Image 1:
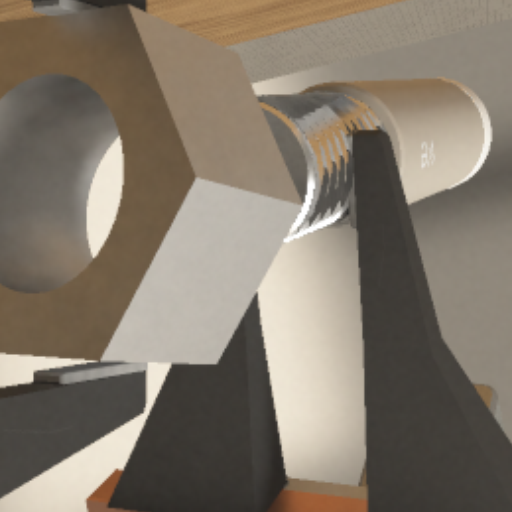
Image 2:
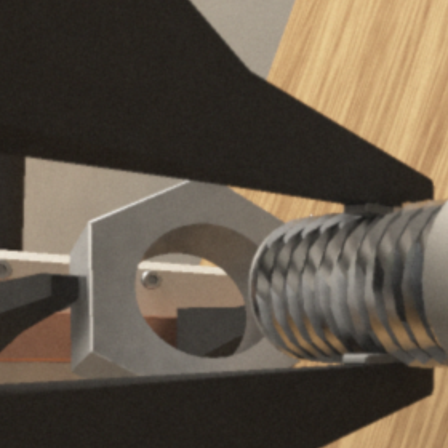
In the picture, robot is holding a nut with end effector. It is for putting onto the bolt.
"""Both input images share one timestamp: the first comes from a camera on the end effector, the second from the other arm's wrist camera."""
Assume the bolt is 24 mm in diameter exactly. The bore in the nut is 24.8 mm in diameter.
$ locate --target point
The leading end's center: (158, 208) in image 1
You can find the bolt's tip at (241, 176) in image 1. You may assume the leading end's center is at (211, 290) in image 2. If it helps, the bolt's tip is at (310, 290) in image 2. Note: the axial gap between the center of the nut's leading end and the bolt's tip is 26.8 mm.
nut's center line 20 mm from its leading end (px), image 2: (182, 314)
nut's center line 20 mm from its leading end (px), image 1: (41, 183)
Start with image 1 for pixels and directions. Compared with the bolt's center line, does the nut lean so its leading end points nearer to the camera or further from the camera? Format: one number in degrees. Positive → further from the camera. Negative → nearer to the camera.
-8
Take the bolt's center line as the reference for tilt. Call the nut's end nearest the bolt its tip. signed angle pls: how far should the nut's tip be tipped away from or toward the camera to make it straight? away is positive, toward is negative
+8°
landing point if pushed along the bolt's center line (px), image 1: (246, 187)
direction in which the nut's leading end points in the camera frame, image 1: [0.50, 0.10, 0.86]
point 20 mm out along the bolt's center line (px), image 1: (177, 190)
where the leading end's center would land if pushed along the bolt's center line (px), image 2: (301, 285)
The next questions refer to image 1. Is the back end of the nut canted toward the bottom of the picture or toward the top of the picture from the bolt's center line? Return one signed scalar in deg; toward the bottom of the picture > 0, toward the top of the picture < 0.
-17
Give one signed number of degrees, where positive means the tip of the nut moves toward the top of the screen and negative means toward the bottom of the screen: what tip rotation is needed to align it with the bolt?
17
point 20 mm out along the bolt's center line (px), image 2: (241, 293)
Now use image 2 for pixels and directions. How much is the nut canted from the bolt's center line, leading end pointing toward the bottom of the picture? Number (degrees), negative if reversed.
-13
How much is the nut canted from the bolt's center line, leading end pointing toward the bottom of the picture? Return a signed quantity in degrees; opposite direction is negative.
-13
